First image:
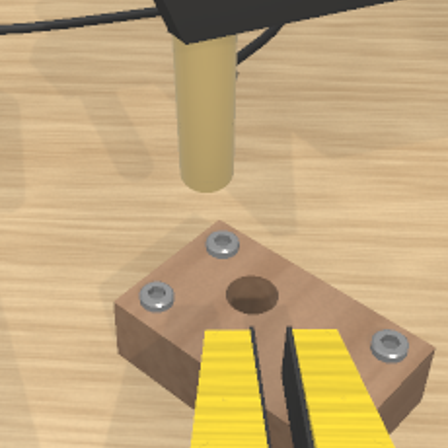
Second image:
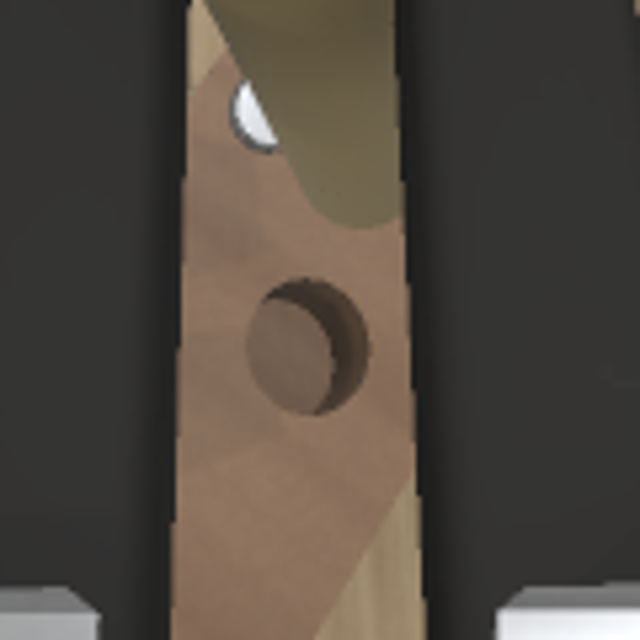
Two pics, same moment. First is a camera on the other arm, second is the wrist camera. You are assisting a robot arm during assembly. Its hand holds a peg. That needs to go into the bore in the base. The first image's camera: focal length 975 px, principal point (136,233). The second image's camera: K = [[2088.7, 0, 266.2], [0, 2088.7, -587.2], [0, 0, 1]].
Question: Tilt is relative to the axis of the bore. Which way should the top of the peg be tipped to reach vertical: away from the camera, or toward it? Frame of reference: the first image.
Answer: away
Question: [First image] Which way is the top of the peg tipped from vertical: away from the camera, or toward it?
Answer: toward
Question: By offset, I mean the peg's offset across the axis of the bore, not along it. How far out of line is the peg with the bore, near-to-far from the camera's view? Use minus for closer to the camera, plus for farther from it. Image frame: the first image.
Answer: -2.1 mm
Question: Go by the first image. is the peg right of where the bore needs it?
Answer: no
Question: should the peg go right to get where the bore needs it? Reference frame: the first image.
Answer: yes
